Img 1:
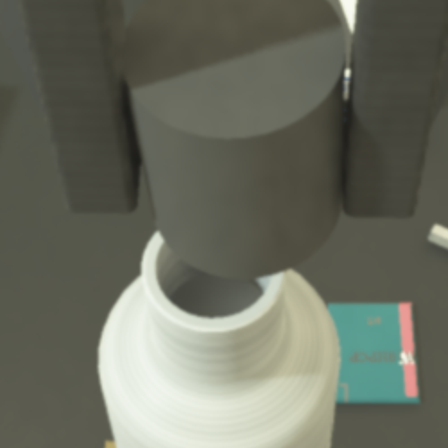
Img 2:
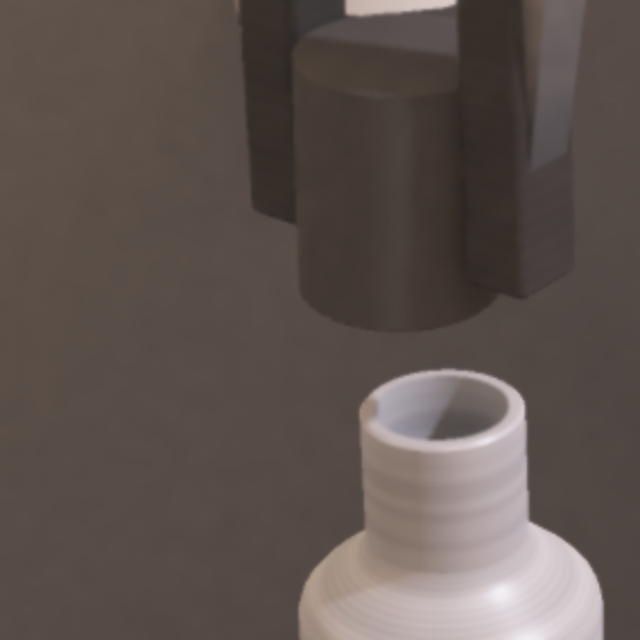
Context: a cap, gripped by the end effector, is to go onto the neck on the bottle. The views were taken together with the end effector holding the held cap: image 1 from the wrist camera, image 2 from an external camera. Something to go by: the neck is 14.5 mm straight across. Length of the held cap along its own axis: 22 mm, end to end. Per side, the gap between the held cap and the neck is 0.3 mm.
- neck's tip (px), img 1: (214, 265)
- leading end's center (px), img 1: (246, 197)
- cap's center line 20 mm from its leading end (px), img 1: (234, 62)
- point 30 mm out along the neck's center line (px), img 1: (202, 80)
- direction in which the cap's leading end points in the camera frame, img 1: [0.06, 0.54, 0.84]
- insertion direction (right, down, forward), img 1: [0.02, 0.54, 0.84]
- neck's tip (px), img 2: (441, 407)
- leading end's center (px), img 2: (401, 284)
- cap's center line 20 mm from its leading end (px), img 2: (398, 74)
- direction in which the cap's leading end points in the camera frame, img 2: [0.00, 0.92, 0.38]
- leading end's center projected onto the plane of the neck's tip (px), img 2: (406, 400)
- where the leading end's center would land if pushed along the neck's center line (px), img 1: (247, 259)
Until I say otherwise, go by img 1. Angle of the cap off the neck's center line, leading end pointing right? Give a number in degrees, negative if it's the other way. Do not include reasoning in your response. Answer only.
+2
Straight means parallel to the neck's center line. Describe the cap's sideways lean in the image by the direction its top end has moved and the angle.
Left, 2°
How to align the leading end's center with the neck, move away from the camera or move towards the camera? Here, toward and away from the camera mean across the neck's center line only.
towards
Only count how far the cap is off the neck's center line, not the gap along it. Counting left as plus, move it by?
3.4 mm
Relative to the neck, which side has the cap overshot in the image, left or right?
Right
